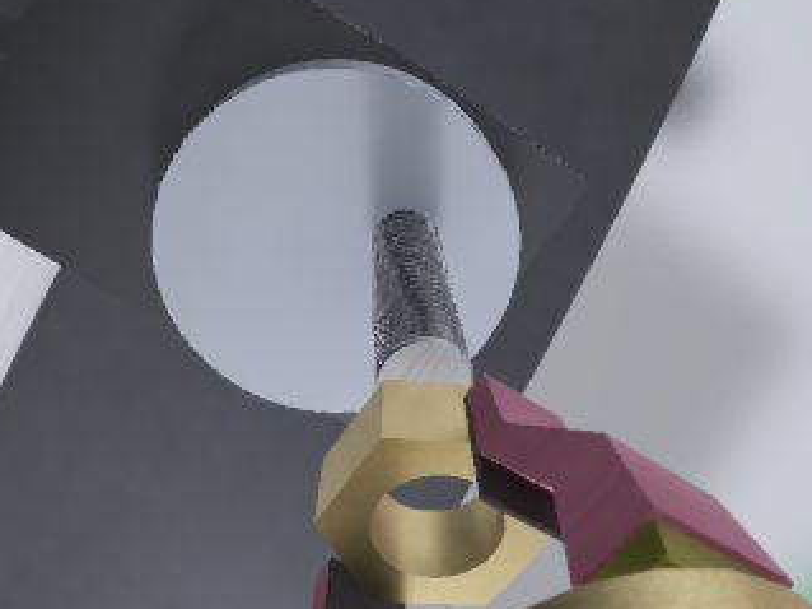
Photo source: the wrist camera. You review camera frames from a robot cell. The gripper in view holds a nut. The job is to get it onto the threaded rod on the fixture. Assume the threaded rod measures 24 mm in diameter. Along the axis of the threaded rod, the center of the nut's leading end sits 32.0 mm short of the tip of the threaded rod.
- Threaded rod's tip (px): (424, 383)
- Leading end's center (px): (434, 464)
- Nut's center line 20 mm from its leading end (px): (437, 527)
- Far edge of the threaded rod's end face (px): (429, 421)
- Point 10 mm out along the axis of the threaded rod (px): (427, 406)
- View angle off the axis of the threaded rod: 31°
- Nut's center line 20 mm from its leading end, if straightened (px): (442, 529)
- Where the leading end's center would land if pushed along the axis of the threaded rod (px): (423, 382)
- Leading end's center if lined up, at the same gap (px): (434, 464)
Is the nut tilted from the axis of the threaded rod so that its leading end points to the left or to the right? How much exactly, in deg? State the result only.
Right, 2°
